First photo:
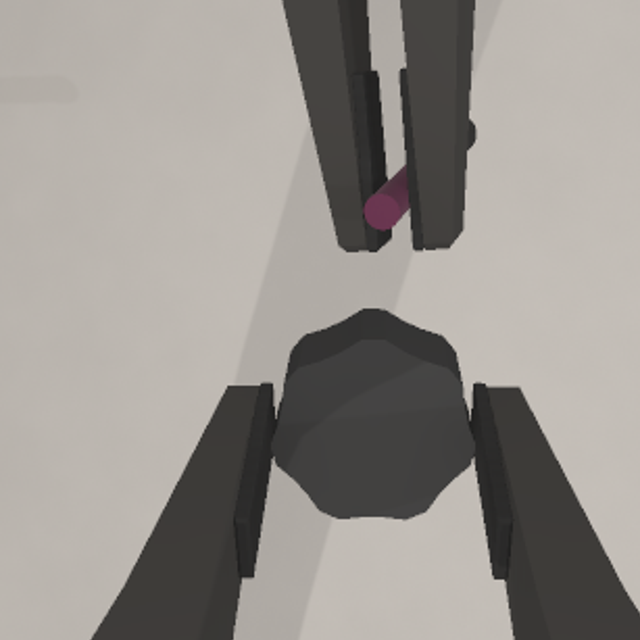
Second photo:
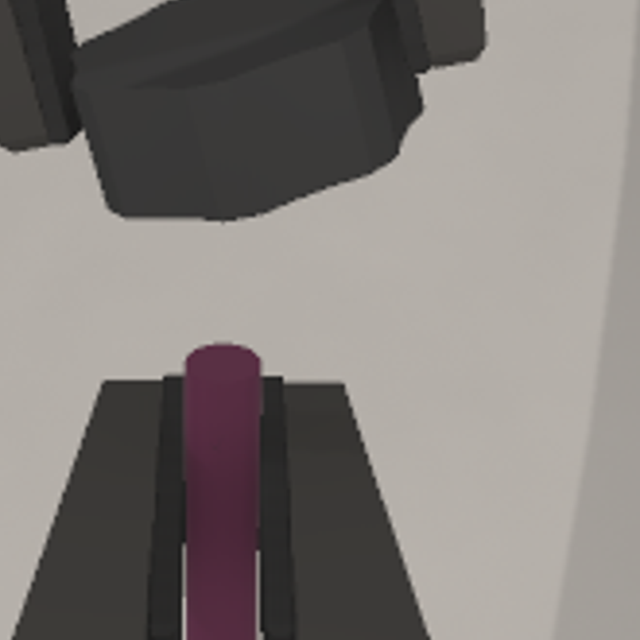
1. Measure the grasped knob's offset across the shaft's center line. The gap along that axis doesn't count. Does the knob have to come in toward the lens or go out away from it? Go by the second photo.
in
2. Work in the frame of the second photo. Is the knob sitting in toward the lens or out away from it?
out
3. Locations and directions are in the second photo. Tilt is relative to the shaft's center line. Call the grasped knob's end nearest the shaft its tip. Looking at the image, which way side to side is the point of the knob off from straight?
Right
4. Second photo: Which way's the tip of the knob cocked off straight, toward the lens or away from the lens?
Toward
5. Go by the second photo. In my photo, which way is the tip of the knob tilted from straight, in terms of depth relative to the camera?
Toward the camera
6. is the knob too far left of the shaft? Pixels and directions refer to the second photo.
no
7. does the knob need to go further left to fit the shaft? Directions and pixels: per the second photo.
yes
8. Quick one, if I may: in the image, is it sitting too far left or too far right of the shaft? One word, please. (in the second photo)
right
